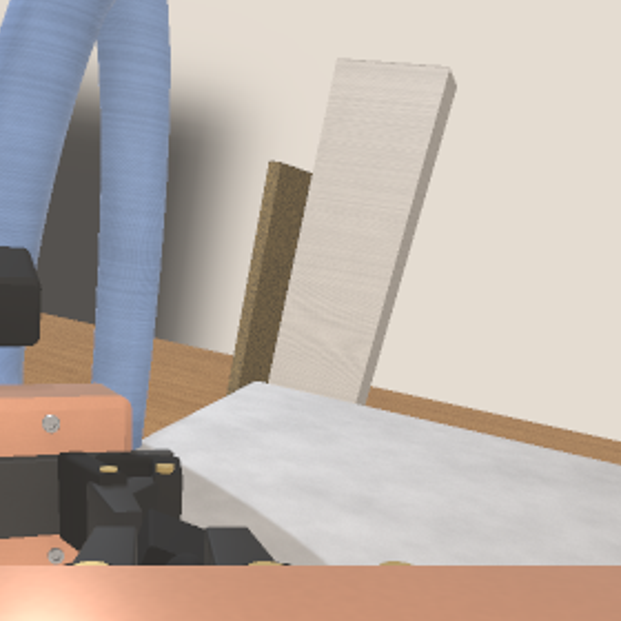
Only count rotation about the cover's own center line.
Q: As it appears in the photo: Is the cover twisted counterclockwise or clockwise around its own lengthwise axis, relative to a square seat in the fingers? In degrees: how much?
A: 22 deg clockwise

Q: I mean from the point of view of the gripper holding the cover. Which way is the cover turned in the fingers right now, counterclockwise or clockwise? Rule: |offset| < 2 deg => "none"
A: clockwise

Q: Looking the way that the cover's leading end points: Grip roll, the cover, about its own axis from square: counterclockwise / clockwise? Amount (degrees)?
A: 22 deg clockwise
